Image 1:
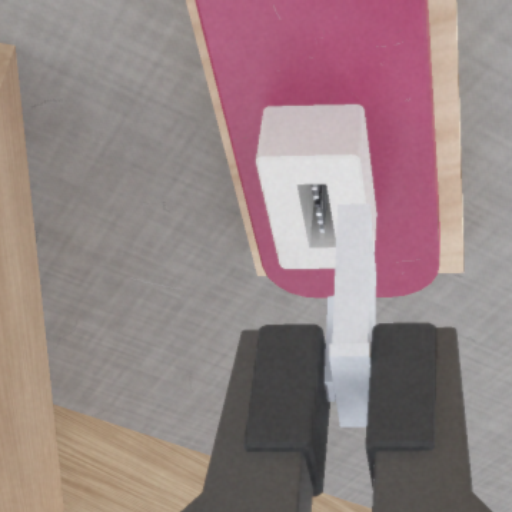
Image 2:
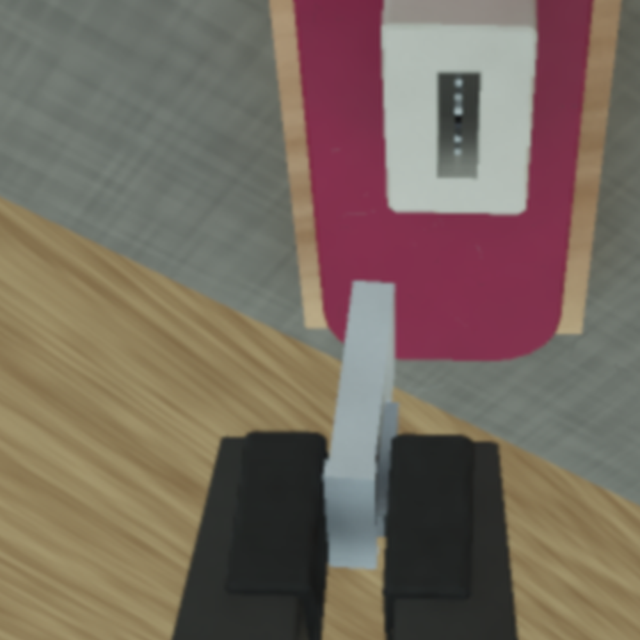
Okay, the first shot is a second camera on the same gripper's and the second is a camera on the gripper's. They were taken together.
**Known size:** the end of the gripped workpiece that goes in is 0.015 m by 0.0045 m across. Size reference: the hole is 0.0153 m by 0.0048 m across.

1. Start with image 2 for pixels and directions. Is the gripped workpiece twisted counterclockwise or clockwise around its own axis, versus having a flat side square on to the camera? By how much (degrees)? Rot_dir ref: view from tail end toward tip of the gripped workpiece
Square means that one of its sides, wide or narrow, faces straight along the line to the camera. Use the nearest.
5.1° counterclockwise
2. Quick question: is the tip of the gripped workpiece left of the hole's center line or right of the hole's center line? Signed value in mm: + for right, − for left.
-8.2
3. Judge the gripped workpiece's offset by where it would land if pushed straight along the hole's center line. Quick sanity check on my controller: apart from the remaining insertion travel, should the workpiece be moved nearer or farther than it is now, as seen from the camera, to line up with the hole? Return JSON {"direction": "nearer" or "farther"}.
{"direction": "nearer"}
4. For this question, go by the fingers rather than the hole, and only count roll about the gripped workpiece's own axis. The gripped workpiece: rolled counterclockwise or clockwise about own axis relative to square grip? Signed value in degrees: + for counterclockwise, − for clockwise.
-1.5
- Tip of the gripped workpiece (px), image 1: (357,238)
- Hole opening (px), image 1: (317,216)
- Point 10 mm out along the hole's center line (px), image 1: (312,263)
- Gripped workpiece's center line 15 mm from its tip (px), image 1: (355,320)
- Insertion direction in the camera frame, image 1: [0.02, -0.81, 0.58]
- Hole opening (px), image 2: (458,127)
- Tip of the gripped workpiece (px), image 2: (374,326)
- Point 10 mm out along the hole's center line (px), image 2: (456,189)
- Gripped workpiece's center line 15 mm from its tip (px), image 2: (362,431)
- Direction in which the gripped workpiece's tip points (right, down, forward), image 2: [0.06, -0.81, 0.58]
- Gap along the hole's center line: 17.5 mm
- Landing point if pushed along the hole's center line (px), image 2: (382,216)
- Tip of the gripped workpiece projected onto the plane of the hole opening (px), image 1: (363,153)
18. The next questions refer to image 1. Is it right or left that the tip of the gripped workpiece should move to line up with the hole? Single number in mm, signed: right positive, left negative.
-6.4
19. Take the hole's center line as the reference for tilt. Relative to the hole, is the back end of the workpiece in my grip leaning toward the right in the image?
Yes
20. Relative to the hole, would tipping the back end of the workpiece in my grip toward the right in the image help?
No
